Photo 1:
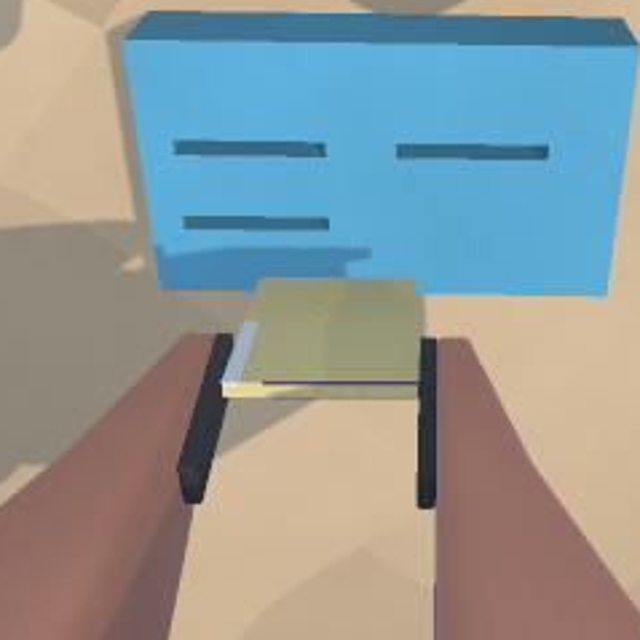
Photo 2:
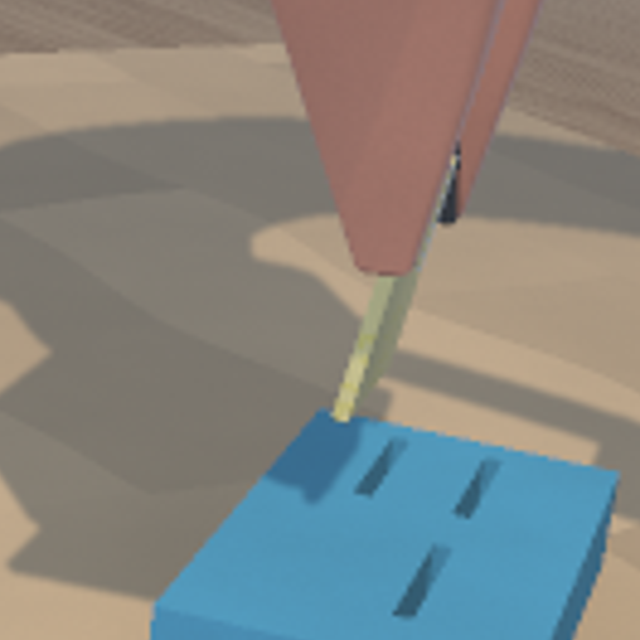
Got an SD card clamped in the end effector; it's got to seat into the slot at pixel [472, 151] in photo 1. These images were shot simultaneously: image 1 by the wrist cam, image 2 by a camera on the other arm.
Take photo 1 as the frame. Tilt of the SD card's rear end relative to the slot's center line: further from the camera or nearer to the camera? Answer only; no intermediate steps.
nearer
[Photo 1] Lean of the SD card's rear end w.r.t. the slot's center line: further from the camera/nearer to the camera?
nearer
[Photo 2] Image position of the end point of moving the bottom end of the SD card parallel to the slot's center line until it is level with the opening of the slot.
[346, 499]
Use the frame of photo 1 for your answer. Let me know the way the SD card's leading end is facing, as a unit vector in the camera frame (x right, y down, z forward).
[-0.01, -0.33, 0.94]
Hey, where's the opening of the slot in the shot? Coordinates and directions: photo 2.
[424, 580]
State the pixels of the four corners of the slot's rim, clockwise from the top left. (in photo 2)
[434, 543], [453, 548], [413, 619], [391, 614]
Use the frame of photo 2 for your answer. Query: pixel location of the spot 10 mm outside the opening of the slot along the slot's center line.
[435, 507]
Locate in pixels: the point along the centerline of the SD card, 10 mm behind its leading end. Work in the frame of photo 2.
[383, 326]
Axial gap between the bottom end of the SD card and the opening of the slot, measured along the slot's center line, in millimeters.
15.5 mm
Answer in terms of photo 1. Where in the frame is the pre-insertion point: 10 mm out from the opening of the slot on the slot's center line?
[475, 180]
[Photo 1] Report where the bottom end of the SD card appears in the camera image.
[338, 283]
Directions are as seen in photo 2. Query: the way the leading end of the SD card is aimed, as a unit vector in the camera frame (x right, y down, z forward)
[-0.26, 0.83, 0.49]
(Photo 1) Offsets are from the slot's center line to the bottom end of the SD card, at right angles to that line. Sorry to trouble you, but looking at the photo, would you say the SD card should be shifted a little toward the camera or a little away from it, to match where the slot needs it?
toward
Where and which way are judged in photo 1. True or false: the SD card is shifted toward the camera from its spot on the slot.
False
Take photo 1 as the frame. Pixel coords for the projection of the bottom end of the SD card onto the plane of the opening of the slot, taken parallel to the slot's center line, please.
[345, 232]
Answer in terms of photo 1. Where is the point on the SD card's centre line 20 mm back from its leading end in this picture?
[328, 344]
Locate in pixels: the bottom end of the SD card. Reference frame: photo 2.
[361, 392]
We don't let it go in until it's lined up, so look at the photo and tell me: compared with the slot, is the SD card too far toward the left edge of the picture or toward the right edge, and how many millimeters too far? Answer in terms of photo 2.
Toward the left edge, 11.7 mm
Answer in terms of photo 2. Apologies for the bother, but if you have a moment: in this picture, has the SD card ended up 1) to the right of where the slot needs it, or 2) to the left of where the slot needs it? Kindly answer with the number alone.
2
